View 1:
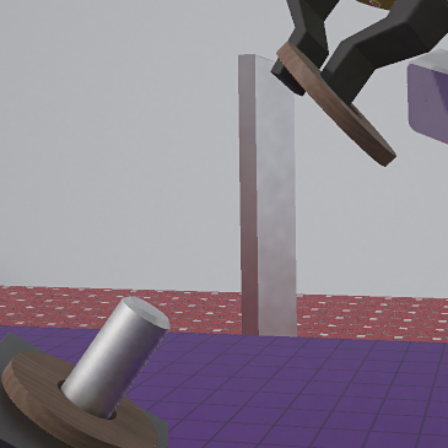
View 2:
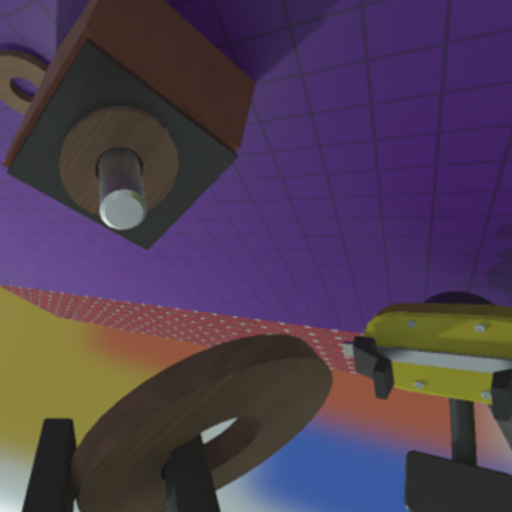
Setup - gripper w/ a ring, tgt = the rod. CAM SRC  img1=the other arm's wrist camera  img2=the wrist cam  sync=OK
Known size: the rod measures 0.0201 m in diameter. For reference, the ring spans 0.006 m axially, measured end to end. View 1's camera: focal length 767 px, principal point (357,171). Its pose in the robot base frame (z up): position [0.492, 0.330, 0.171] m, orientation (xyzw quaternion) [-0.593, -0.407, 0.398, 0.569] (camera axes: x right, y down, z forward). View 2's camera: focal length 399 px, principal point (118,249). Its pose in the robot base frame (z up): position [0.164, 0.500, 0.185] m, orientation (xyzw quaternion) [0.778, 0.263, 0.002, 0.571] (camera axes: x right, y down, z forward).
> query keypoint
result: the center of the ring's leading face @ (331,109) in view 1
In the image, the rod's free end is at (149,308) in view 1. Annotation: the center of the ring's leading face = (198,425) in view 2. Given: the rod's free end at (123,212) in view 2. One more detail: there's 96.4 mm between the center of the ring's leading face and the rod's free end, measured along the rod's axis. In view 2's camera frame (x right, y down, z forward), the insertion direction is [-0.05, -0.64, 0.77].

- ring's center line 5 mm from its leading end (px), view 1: (341,100)
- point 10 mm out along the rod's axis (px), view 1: (165,285)
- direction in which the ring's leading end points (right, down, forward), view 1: [-0.73, 0.68, 0.11]
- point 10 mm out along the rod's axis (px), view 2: (125,227)
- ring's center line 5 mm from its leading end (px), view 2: (210,446)
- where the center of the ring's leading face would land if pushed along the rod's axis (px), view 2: (149,193)
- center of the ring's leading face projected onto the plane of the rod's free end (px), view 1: (182,330)
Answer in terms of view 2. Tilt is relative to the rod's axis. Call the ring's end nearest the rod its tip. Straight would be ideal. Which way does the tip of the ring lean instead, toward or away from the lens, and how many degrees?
Toward the lens, 3°
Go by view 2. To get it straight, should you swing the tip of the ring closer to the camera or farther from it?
farther
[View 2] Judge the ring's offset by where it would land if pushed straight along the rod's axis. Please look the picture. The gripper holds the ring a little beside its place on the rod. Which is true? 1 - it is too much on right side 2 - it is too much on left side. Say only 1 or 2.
1
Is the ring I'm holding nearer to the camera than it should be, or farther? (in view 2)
It's nearer than it should be.
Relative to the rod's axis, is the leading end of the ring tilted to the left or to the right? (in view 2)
left
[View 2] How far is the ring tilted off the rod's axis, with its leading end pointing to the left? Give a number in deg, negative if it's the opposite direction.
18
